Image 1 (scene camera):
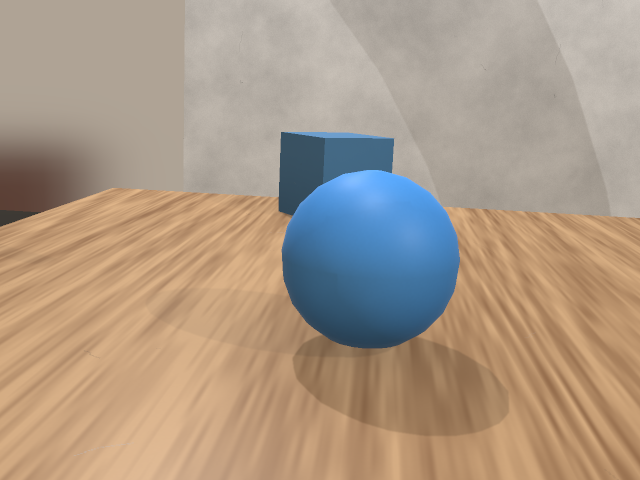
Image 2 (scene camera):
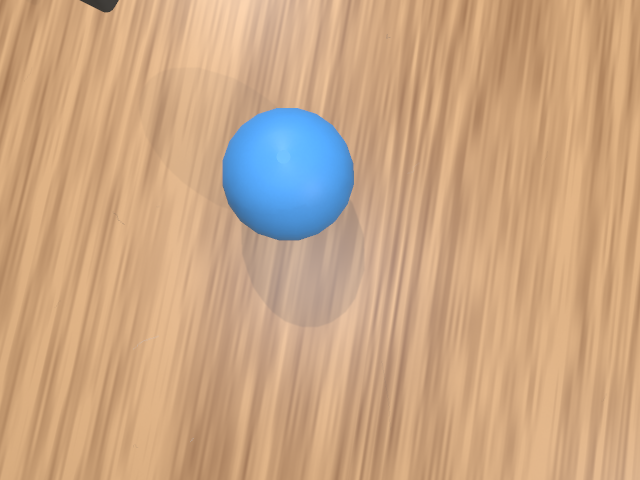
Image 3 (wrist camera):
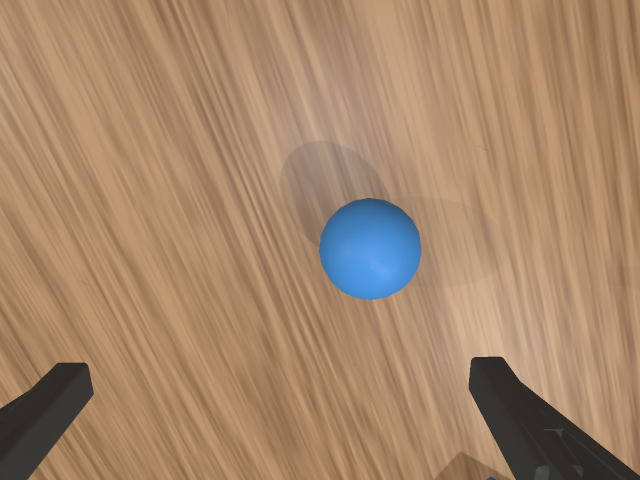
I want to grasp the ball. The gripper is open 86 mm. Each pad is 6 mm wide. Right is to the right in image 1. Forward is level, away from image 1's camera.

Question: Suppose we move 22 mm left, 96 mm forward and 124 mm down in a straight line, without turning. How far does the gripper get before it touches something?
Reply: All the way
